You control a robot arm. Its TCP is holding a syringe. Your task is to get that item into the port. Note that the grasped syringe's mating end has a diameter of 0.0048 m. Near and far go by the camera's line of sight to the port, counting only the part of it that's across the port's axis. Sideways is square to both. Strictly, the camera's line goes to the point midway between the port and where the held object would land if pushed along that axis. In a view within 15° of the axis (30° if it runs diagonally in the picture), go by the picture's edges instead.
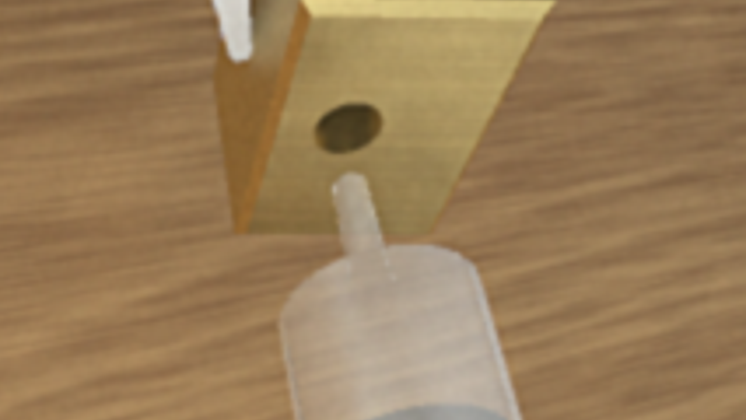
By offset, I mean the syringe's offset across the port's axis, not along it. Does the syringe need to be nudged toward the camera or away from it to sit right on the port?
Away from it
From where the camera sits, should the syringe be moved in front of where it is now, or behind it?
behind
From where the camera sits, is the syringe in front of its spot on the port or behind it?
in front
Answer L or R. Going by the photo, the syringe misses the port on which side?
L
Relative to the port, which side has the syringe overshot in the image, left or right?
Left
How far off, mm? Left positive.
1.2 mm
